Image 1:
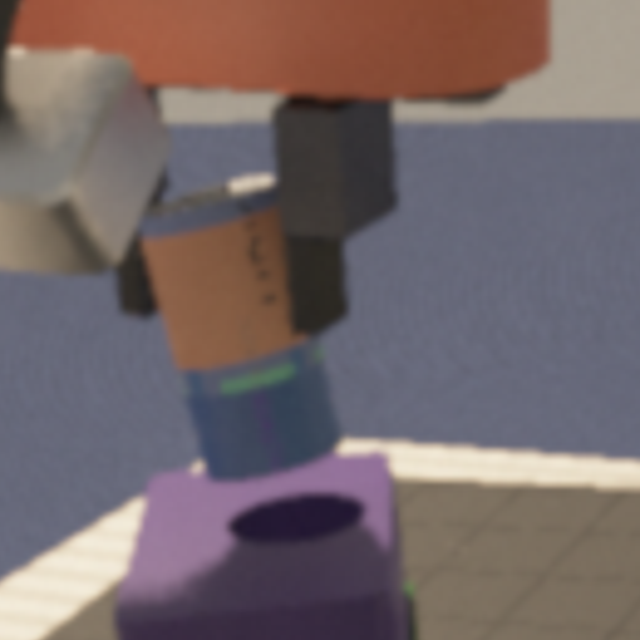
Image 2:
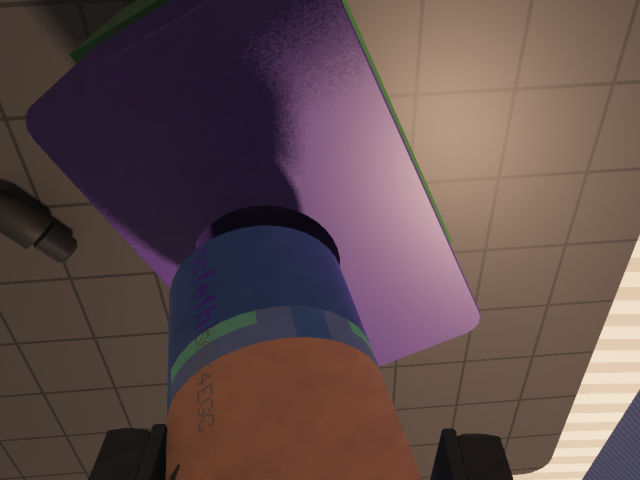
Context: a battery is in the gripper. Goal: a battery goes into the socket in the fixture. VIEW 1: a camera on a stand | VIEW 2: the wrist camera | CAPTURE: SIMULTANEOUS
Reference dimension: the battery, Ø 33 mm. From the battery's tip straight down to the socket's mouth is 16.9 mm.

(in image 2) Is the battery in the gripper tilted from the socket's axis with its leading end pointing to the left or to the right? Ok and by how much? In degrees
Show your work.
Leading end at (258, 295)
30 mm back along its center line: (283, 433)
If it were straight, that would be at (252, 433)
The difference has a component of 31.7 px to the right
At about 6.92 px/mm, that's 31.7 / 6.92 = 4.6 mm
Its tail end leans asin(4.6 / 30) = 9° that way, so its leading end points to the left
=> left, 9°

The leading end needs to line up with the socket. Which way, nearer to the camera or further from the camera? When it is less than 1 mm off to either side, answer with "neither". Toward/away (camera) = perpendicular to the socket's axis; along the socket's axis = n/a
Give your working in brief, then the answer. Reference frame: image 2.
Image 2: leading end at (258, 295), socket at (266, 268)
Image 1: leading end at (275, 460), socket at (296, 517)
Let g be the gap along the axis, d the offset away from image 2's camera, and s the offset to the right in image 2
s ≈ -1.4 mm
In image 2 it looks 5.1 mm out along the axis: 0.62 g + 0.78 d + 0.01 s = 5.1
In image 1 it looks 13.7 mm out along the axis: 0.94 g + 0.27 d + 0.21 s = 13.7
Solving: g = 16.9 mm, d = -6.8 mm
=> further

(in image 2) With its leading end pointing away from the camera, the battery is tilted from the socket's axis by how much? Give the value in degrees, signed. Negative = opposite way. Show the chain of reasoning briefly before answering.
If it were straight, the battery would be seen about 41° from end-on
It's seen about 43° from end-on
Its tail end leans 43 - 41 = 2° further from the camera, so its leading end points nearer to the camera
=> -2
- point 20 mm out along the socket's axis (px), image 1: (285, 436)
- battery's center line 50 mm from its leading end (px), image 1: (220, 245)
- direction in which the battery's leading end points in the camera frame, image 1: [0.24, 0.91, 0.34]
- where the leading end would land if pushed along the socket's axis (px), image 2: (261, 243)
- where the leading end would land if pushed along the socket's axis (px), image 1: (285, 528)

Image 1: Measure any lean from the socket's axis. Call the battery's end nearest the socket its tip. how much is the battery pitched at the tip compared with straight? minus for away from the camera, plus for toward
+6°

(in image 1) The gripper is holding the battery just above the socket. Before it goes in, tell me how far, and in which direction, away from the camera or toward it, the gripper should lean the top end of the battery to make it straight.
6 degrees, toward the camera
